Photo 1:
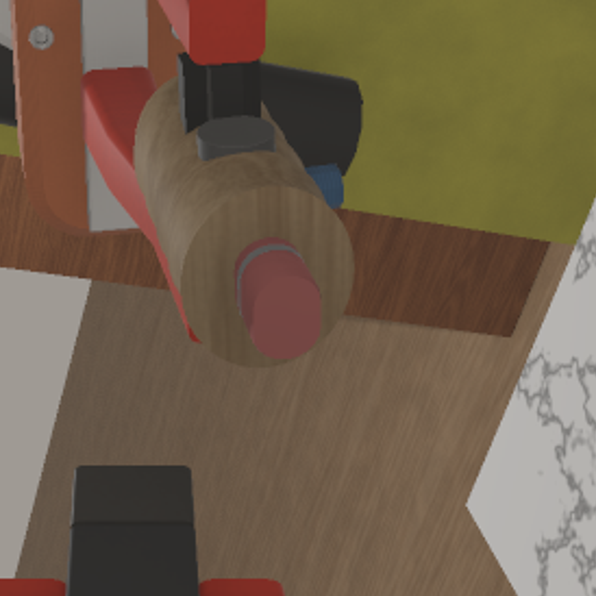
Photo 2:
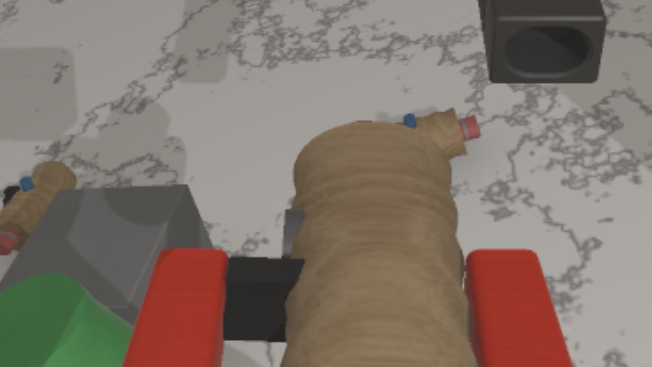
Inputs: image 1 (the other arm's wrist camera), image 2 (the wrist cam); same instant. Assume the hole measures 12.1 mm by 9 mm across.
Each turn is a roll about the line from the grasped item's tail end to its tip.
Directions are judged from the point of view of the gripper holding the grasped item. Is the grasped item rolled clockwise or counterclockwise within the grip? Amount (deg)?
clockwise, 3°
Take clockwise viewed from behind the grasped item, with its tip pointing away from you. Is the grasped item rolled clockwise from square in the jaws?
yes
